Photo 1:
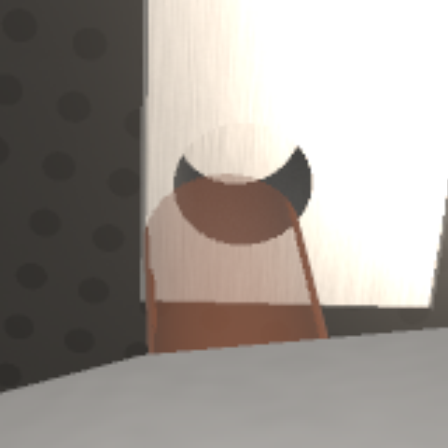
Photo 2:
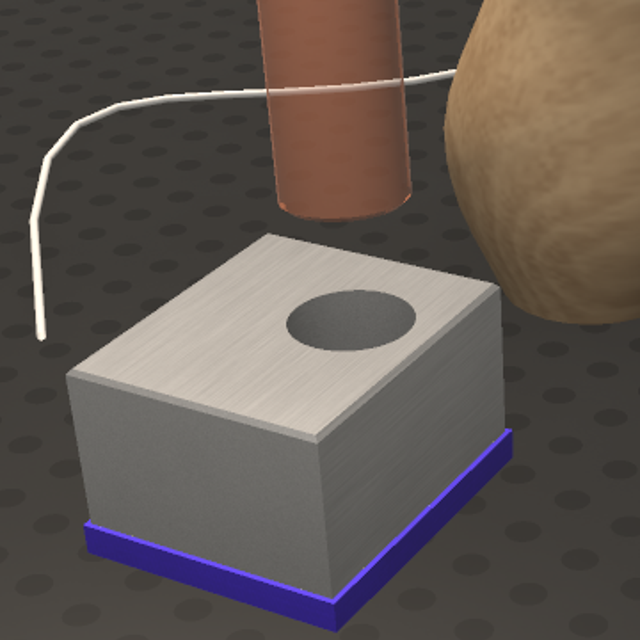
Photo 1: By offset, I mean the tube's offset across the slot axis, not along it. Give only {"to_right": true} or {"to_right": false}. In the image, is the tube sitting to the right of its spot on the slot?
{"to_right": false}
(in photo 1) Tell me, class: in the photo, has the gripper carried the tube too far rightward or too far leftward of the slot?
It has carried it too far leftward.
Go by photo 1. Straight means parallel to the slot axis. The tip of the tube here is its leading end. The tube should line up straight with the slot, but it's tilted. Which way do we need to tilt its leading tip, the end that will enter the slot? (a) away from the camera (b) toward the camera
a
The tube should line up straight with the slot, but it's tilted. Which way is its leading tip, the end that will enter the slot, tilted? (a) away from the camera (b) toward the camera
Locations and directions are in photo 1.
b
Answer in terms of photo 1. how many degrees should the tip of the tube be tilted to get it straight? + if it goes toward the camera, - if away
-5°
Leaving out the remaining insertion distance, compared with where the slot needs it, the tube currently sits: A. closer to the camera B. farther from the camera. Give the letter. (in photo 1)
A
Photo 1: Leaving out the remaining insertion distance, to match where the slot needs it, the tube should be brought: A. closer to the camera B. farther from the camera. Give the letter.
B
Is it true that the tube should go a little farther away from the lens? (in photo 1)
Yes
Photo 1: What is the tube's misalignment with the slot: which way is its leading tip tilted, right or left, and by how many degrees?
Left, 3 degrees
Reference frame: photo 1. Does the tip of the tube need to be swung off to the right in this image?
Yes.
